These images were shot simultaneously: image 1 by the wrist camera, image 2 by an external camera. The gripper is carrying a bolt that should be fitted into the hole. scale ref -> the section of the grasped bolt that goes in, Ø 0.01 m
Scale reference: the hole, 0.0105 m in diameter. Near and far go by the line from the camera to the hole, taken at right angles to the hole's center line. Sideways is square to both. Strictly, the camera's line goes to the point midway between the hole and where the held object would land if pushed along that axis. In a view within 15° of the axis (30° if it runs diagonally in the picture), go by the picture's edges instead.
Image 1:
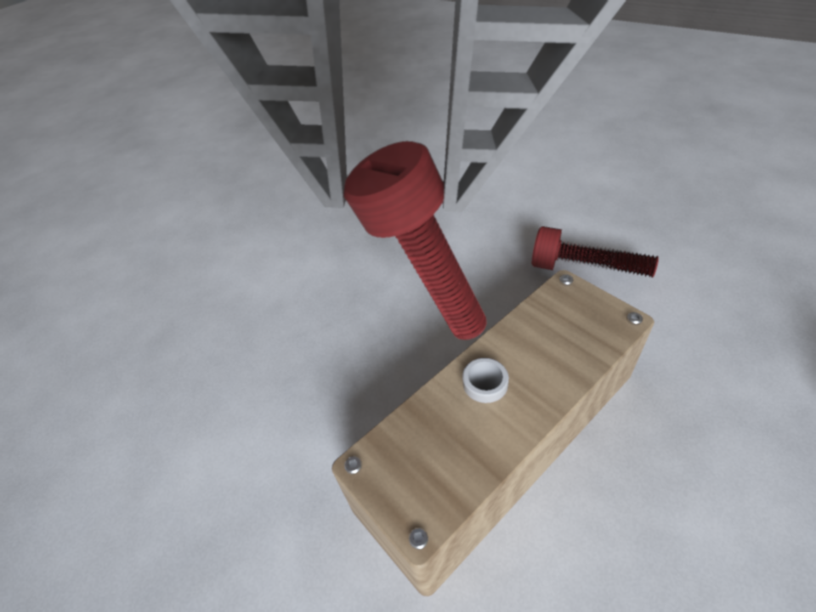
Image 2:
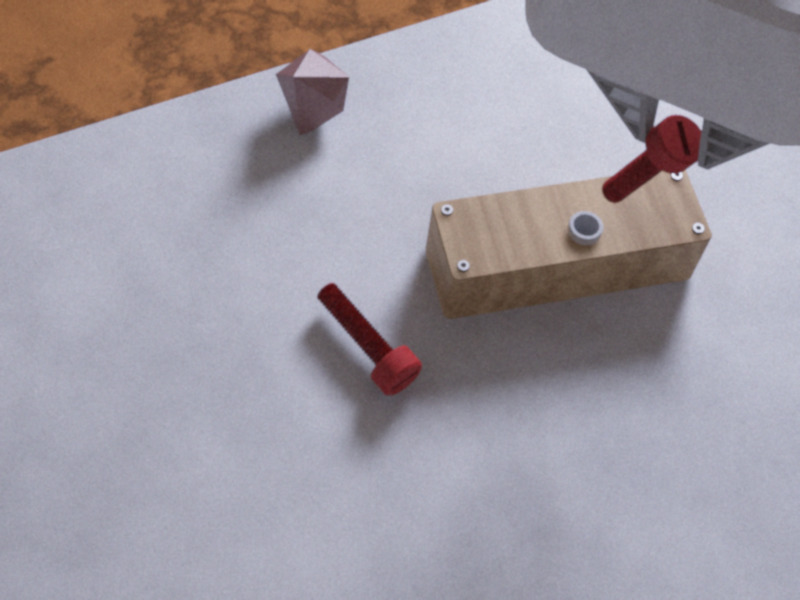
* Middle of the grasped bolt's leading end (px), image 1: (469, 325)
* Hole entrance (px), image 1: (485, 375)
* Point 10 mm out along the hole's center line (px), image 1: (486, 356)
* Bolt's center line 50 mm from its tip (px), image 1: (384, 170)
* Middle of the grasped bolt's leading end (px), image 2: (612, 191)
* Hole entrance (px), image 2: (586, 225)
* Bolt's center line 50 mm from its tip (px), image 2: (682, 139)
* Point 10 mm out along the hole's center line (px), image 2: (591, 211)
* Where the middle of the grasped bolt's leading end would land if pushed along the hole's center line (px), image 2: (598, 228)
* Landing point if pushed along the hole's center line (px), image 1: (469, 379)
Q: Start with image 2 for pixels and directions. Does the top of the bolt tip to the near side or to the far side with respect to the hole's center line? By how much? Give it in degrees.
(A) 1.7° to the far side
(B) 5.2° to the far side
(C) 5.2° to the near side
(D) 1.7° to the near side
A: C
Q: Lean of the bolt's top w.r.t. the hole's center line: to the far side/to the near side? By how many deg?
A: Near side, 5.2°
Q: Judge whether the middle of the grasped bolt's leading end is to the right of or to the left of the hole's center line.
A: Right
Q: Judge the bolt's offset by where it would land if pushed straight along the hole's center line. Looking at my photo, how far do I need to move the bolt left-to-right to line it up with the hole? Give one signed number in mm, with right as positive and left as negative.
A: -5.1 mm
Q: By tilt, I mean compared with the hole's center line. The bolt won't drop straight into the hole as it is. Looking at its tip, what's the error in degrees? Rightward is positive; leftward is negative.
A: -18.8°
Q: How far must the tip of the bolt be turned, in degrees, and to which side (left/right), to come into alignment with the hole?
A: 18.8 degrees, right
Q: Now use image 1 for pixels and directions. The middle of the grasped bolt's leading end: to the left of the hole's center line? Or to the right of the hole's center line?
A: Left
